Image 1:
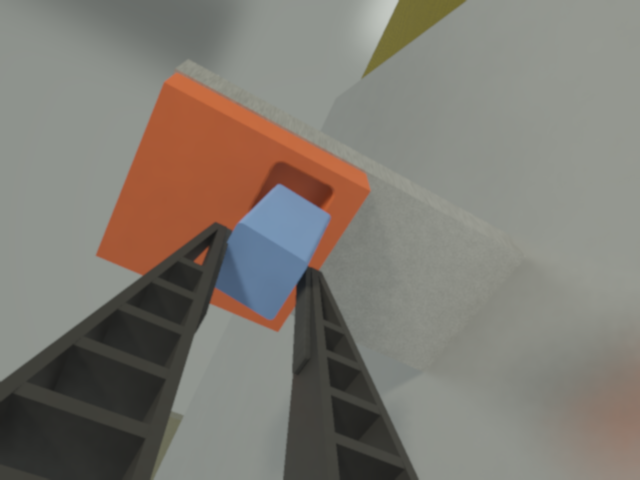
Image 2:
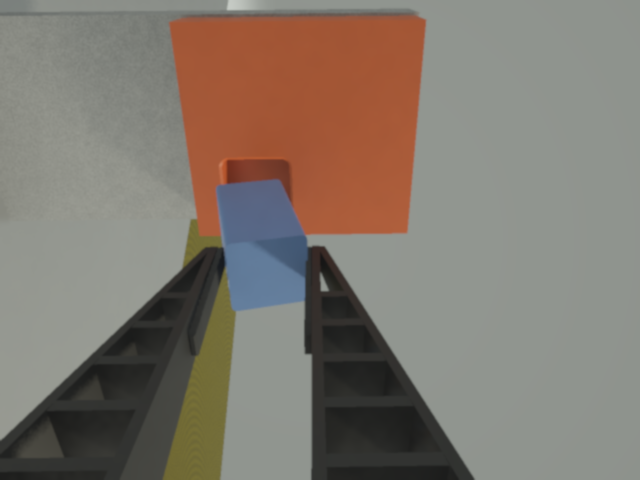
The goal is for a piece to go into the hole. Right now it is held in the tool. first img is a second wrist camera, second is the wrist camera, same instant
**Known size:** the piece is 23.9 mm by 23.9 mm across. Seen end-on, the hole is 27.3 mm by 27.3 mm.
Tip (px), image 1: [290, 224]
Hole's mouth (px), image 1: [291, 202]
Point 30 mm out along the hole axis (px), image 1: [288, 236]
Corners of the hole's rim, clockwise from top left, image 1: [277, 160], [336, 190], [304, 241], [247, 214]
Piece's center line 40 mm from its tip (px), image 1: [259, 267]
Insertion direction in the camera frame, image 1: [-0.02, -0.48, 0.88]
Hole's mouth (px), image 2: [257, 191]
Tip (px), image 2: [250, 211]
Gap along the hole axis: 20 mm
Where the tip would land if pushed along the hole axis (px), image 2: [256, 191]
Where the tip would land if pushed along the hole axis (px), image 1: [291, 203]
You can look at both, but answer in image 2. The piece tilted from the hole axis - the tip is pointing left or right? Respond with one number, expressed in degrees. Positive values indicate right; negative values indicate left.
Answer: -13
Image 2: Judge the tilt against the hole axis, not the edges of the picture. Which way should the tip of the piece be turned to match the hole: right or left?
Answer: Right
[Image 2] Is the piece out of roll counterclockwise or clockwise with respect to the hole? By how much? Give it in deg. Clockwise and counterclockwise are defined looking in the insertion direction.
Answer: 0°
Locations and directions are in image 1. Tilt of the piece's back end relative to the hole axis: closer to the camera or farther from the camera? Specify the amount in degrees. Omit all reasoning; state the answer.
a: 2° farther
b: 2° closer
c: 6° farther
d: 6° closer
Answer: d
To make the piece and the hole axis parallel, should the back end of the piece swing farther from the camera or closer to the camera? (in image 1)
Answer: Farther
